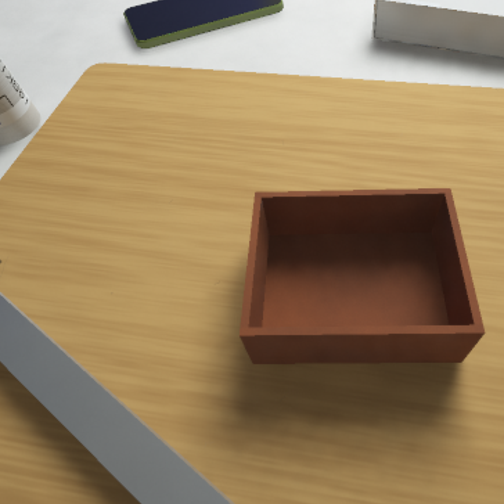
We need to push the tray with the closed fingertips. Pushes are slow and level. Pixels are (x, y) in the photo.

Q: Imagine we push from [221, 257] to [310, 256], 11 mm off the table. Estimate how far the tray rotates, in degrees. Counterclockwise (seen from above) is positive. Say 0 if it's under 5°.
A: -19
